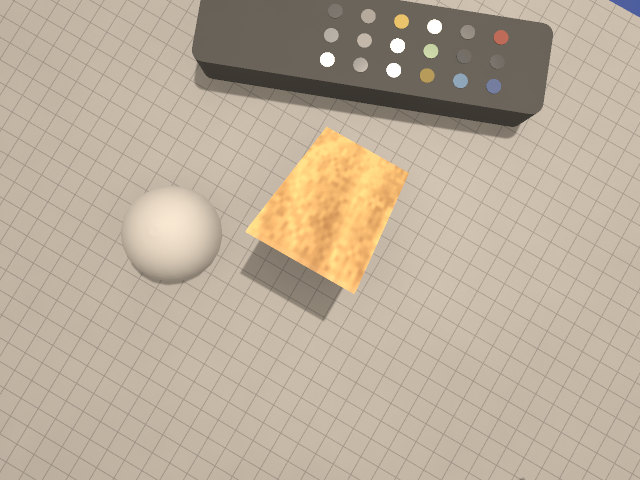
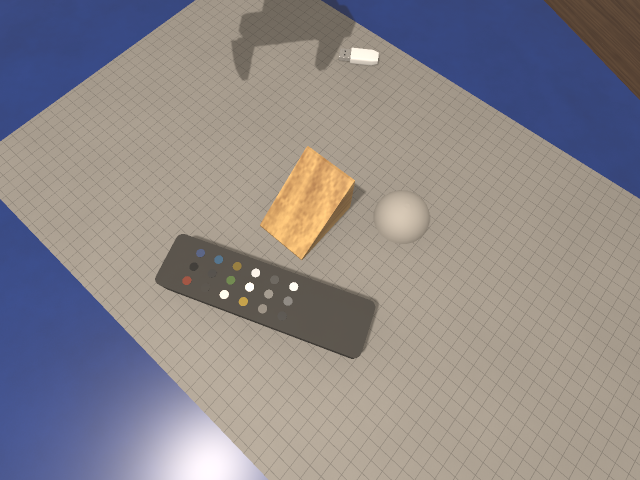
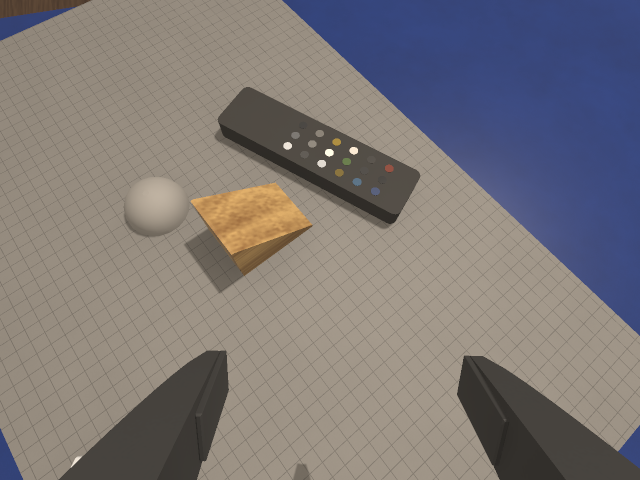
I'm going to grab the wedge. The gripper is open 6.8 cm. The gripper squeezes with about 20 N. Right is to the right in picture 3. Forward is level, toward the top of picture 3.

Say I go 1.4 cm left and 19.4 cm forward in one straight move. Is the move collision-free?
Yes.
